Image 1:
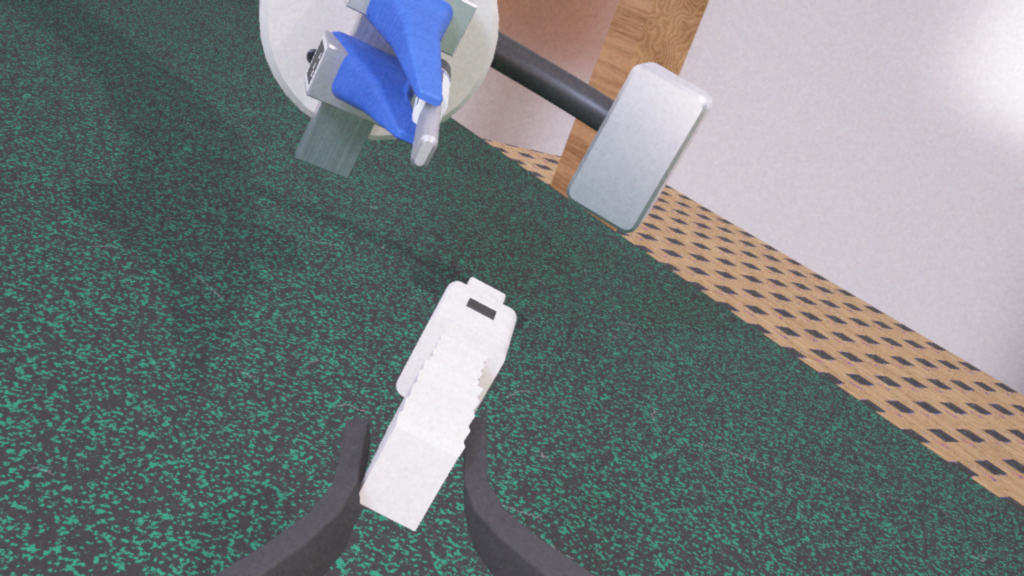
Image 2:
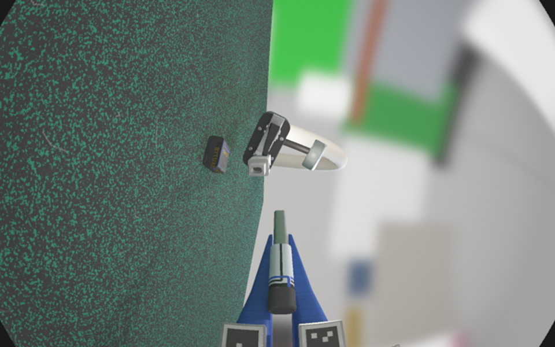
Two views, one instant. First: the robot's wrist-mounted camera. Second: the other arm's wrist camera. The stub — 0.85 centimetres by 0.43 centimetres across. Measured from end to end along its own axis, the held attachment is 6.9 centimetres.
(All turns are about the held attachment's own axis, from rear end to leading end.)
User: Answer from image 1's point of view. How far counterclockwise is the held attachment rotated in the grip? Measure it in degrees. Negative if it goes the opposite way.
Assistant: -27
